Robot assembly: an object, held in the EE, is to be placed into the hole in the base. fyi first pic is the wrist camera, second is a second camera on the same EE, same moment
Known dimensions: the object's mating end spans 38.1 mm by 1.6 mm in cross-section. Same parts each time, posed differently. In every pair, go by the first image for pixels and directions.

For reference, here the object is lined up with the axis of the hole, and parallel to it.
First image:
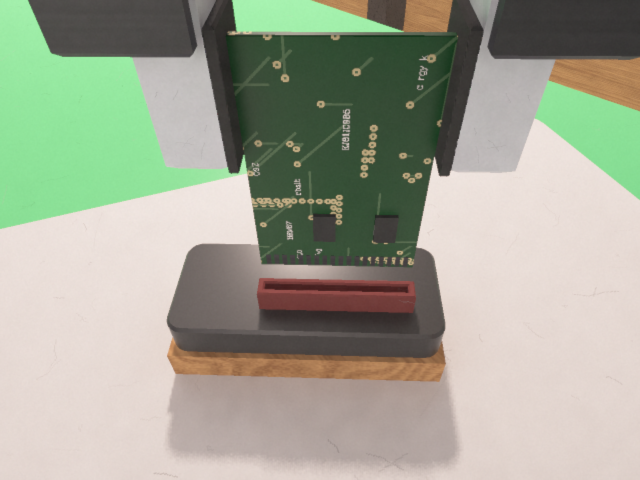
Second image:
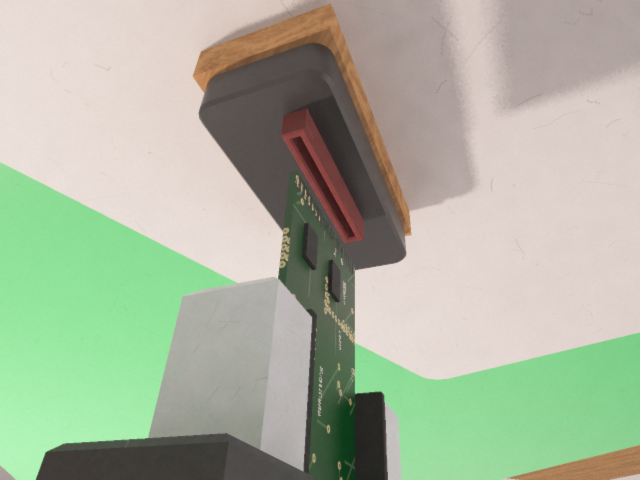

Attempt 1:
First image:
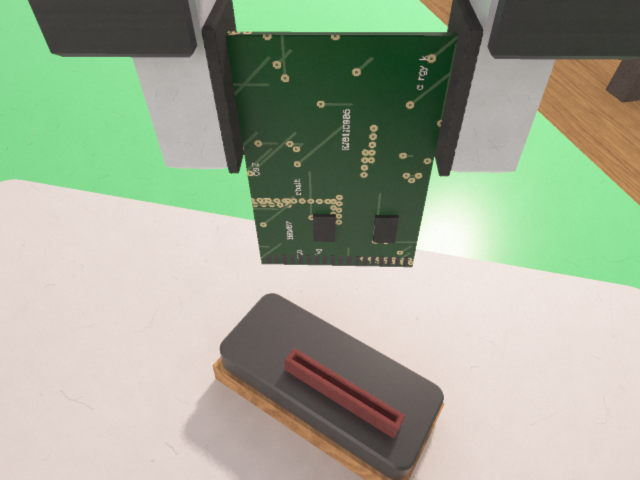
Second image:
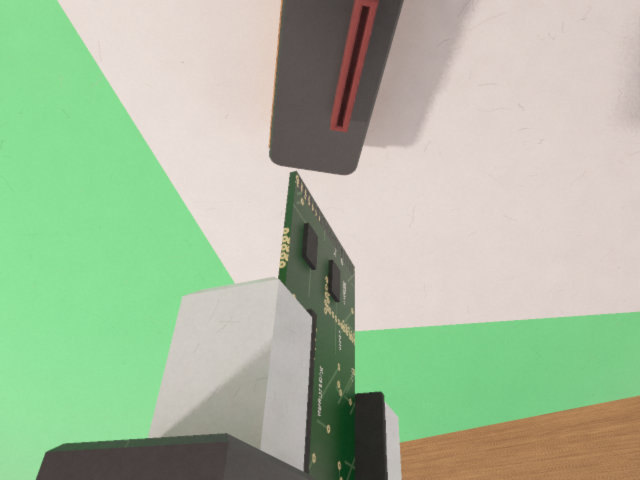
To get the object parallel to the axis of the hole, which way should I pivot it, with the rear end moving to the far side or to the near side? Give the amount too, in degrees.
0°
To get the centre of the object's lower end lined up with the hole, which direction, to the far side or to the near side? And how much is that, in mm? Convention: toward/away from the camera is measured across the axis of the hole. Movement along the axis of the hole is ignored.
Near side, 7 mm
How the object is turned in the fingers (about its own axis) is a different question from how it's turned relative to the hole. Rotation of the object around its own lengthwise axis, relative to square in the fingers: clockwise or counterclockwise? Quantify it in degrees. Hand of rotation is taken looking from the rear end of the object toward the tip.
0°
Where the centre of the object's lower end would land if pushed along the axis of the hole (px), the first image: (323, 362)
